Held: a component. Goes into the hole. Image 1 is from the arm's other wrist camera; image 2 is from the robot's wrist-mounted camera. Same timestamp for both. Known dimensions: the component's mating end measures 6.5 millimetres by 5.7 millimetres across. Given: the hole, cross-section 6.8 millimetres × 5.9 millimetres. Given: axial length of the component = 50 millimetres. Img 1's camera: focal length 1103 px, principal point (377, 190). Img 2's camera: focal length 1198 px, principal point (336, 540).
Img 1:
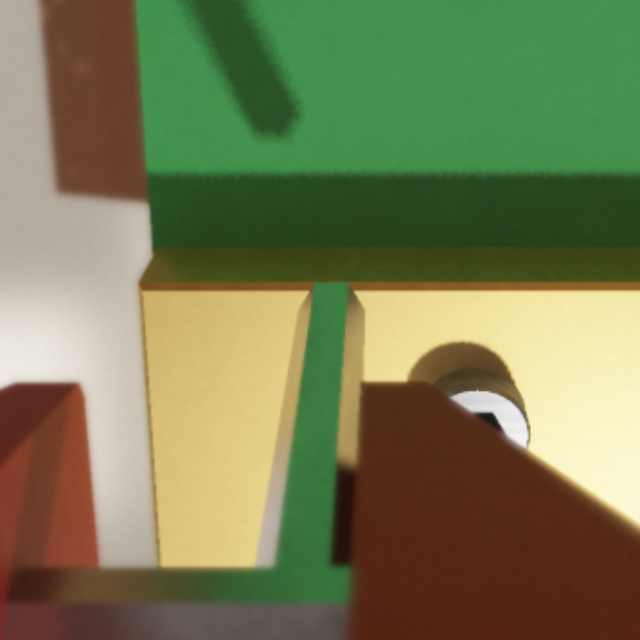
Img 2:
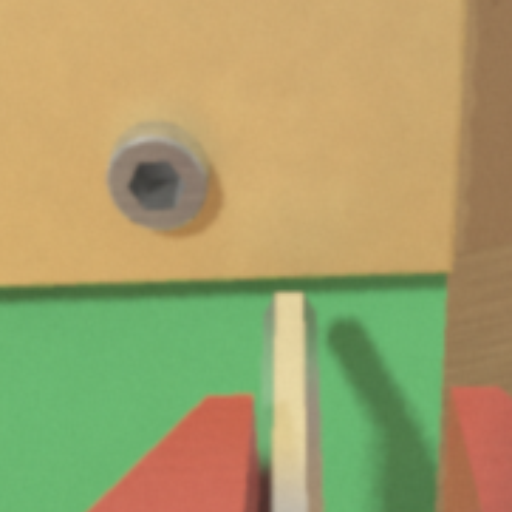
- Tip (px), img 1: (332, 308)
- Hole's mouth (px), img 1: (475, 437)
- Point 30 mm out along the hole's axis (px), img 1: (508, 632)
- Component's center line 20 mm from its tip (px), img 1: (322, 406)
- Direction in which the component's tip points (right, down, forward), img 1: [0.00, -0.29, 0.96]
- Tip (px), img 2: (290, 311)
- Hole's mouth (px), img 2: (156, 186)
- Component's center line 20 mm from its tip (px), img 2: (290, 409)
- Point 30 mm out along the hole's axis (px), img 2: (131, 328)
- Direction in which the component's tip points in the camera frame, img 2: [-0.03, -0.67, 0.74]
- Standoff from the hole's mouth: 3 mm
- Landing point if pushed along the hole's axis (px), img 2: (290, 300)
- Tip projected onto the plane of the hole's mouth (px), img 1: (333, 298)

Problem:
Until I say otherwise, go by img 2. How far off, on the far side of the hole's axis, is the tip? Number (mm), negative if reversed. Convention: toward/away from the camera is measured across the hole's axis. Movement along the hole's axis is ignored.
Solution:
13

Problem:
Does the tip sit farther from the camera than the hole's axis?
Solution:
Yes
